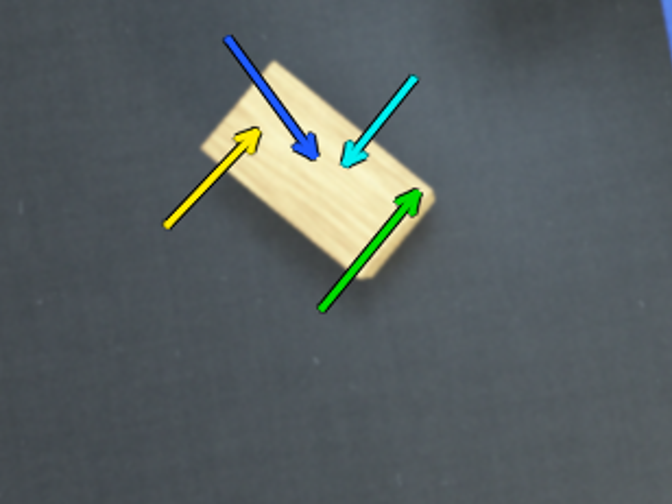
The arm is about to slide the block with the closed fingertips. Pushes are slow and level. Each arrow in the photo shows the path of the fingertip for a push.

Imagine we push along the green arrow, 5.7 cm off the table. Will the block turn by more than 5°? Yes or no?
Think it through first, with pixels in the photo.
The push goes from (322, 308) to (416, 193).
In the photo, it goes mostly up.
The center of mass is at (325, 175). Projected to the push's height, it's at (320, 171).
The push's line passes right of the center of mass.
Pushing up, right of the center of mass, turns it counterclockwise.
Answer: Yes
